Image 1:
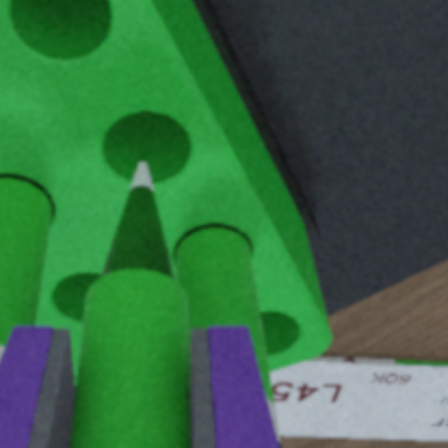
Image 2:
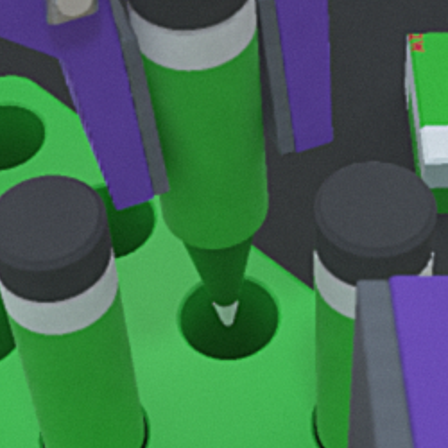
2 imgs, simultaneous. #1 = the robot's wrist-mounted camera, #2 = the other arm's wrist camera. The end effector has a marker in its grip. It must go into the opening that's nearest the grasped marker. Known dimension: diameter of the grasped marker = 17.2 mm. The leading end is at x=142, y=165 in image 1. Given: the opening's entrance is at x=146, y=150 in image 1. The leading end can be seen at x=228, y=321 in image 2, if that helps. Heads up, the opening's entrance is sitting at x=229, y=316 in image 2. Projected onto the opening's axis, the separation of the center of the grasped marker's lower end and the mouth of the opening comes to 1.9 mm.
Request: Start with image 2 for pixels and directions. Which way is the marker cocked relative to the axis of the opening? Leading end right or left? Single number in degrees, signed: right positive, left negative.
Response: 1
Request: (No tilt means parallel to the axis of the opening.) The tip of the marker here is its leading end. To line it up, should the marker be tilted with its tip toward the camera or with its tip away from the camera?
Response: Tilt it 3° with its tip toward the camera.
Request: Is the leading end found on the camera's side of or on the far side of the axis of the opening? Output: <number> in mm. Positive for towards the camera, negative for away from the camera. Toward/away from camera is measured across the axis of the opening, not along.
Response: 2.4
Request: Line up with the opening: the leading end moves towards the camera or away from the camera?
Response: away
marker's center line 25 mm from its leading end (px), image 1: x=138, y=254
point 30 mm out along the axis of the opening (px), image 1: x=147, y=252
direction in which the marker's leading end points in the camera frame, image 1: [0.00, -0.70, 0.72]
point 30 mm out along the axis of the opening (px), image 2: x=220, y=212
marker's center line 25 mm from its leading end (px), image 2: x=219, y=243
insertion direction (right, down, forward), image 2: [0.05, 0.70, 0.72]
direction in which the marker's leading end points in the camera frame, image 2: [0.06, 0.65, 0.76]
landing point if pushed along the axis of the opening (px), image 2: x=228, y=327
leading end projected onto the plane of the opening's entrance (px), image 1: x=142, y=159
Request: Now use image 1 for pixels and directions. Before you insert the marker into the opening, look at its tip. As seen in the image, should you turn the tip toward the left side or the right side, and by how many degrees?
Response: The left side, 2 degrees
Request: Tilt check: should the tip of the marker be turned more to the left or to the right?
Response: left
